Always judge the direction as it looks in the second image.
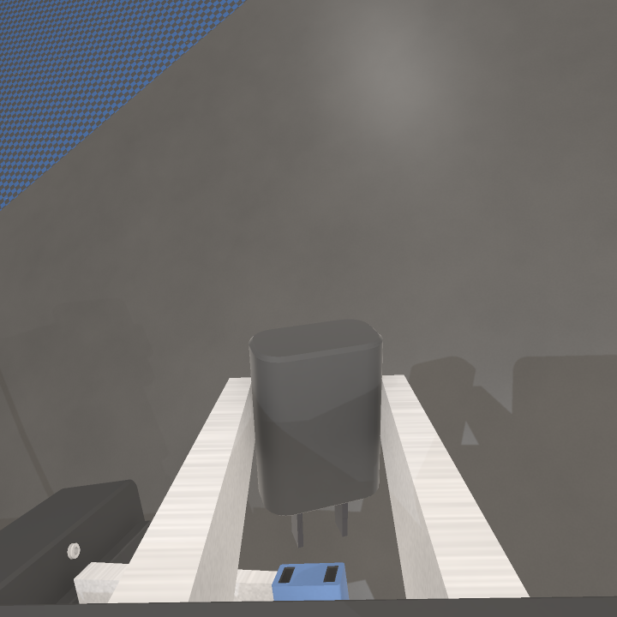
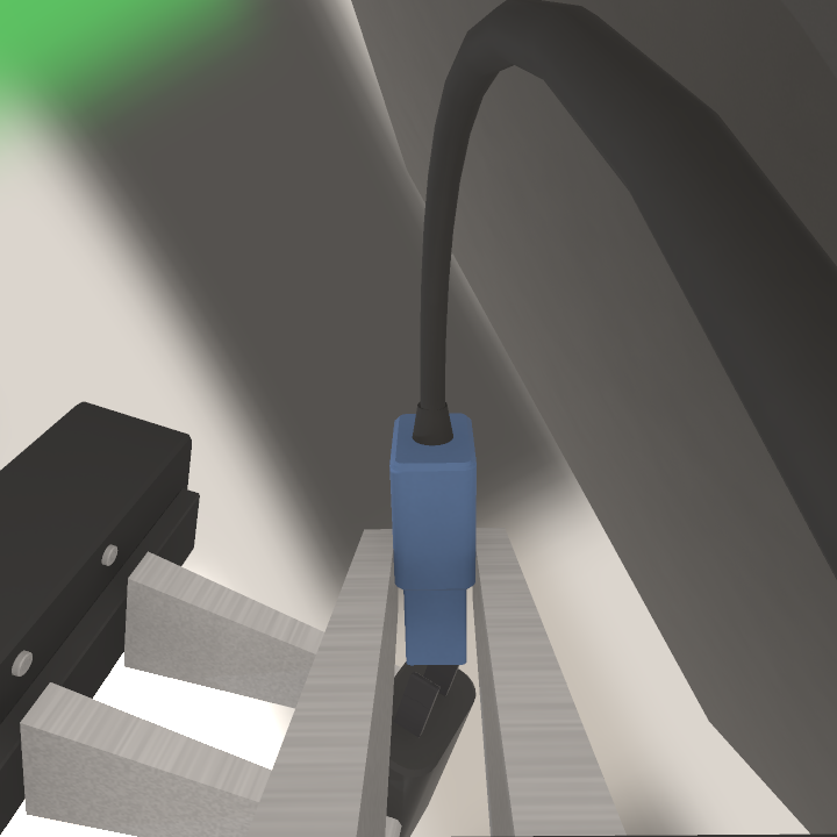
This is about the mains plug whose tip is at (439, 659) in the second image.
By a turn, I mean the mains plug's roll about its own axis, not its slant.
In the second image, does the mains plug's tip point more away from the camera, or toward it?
Toward

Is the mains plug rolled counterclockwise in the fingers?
No
